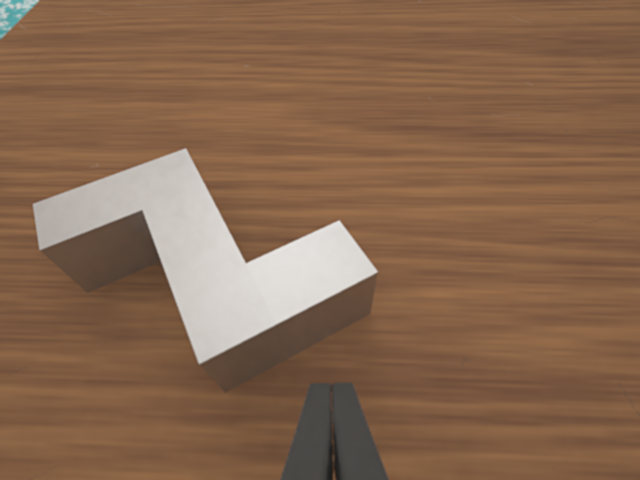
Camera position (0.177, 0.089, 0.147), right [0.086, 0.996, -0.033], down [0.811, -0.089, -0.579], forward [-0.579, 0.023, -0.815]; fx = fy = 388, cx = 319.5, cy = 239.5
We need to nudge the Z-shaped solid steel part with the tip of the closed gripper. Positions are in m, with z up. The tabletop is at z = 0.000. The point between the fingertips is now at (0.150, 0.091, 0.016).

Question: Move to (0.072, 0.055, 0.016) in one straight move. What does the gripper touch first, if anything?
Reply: The Z-shaped solid steel part

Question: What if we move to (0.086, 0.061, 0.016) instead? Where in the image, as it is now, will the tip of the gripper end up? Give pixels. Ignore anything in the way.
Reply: (244, 250)

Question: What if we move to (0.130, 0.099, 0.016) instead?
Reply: (350, 347)

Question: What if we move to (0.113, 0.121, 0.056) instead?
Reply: (422, 234)
